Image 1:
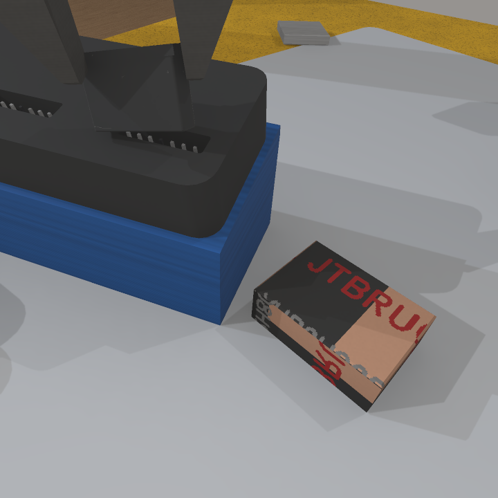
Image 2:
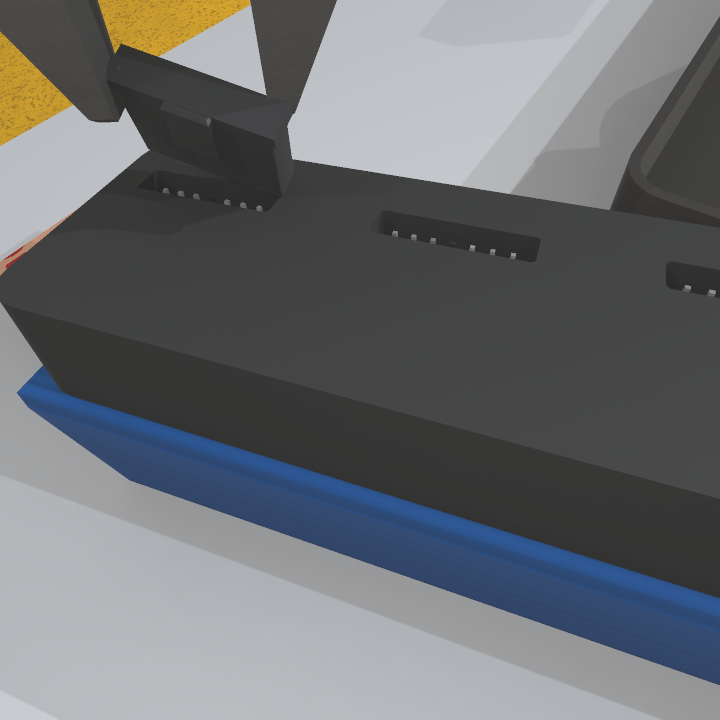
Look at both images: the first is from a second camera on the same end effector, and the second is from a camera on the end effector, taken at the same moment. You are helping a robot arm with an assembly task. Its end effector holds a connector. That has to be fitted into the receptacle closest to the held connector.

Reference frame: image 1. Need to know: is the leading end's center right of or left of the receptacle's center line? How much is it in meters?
0.003 m left

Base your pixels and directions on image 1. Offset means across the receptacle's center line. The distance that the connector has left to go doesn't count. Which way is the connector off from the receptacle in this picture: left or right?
left

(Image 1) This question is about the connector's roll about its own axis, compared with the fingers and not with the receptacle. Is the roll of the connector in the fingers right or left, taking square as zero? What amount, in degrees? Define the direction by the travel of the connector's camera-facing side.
23° left

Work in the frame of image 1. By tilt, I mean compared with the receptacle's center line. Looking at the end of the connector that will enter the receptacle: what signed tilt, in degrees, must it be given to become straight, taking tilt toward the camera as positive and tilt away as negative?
-28°

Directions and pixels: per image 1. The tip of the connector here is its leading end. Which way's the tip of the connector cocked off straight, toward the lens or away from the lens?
Toward

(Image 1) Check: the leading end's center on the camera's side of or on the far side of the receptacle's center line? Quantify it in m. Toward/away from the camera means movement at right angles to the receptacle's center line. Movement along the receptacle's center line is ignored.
0.002 m to the camera's side

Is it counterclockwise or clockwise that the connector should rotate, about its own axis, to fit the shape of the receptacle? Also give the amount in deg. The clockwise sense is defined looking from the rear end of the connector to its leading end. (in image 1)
1° counterclockwise

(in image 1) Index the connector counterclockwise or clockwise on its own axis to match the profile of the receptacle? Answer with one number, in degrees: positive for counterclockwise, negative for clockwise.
1

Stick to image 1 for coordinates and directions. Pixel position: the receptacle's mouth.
(159, 134)

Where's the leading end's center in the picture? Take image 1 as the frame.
(144, 129)

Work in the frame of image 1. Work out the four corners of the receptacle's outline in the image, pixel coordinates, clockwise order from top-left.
(120, 116), (211, 136), (201, 153), (108, 131)

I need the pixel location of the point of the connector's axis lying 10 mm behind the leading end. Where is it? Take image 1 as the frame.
(134, 81)

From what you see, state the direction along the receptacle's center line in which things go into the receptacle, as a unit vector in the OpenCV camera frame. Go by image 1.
[0.03, 0.56, 0.83]

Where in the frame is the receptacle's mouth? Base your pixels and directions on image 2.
(209, 189)

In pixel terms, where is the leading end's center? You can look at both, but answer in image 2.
(220, 160)

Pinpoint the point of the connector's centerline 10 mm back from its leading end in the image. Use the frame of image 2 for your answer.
(207, 121)

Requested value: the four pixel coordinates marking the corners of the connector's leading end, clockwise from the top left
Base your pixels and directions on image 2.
(161, 122), (295, 171), (282, 199), (146, 149)

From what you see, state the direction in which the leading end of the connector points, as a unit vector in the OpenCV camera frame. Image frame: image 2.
[-0.03, 0.23, 0.97]

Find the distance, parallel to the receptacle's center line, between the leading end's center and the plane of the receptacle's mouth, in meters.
0.004 m

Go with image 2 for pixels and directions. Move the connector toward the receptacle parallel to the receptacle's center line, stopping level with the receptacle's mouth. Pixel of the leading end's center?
(225, 180)

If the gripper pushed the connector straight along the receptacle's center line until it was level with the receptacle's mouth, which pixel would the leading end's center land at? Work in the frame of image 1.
(147, 142)

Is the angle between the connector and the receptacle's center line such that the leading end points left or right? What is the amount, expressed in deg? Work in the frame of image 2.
5° right

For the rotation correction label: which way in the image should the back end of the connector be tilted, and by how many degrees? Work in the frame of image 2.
Right, 5°
